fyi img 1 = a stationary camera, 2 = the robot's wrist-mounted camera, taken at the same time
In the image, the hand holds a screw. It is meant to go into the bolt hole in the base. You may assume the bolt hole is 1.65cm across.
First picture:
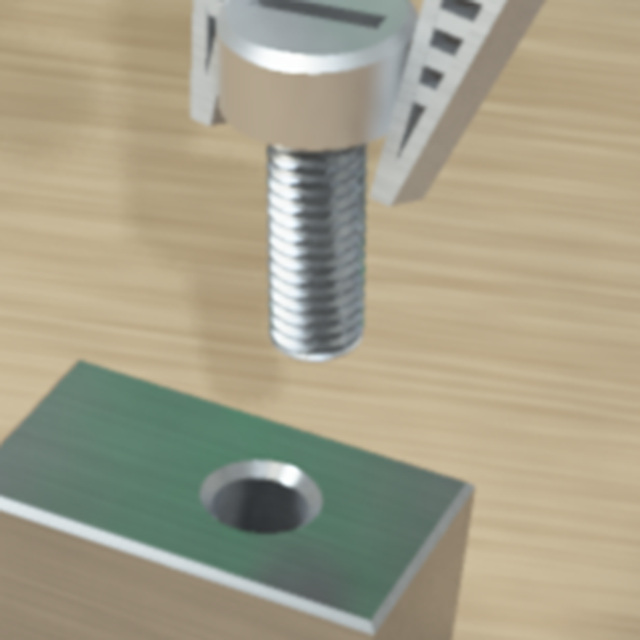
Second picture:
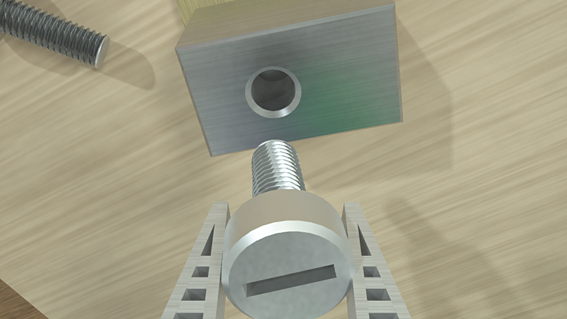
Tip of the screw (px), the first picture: (316, 336)
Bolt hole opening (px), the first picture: (261, 496)
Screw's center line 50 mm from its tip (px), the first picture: (317, 60)
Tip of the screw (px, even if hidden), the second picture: (274, 159)
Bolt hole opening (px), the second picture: (273, 93)
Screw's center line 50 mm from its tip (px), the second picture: (286, 256)
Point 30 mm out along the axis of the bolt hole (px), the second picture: (273, 132)
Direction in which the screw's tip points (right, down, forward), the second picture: [-0.08, -0.46, 0.88]
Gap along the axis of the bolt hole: 25.2 mm
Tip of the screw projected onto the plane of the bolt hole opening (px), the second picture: (274, 124)
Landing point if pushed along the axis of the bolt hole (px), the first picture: (303, 461)
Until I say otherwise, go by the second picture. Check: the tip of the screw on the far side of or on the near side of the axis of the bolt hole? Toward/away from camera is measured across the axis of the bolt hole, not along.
Far side
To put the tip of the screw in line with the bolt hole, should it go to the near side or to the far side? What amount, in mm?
Near side, 12.9 mm
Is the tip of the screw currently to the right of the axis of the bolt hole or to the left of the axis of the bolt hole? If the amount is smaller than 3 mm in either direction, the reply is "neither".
neither
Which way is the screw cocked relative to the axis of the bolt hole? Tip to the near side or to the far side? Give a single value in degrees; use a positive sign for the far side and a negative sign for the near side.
4
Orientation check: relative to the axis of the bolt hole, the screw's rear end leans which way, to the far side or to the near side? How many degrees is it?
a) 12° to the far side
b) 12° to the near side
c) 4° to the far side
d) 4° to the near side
d
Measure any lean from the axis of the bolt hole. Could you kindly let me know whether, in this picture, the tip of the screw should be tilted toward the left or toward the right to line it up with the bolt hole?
The tip should be tilted toward the right.
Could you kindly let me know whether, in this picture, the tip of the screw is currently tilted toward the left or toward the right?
The tip is tilted toward the left.
